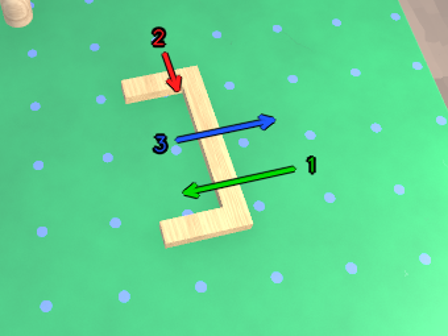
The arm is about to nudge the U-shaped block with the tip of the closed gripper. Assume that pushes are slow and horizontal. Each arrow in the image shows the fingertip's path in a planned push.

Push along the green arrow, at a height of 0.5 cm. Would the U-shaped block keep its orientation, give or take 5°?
No
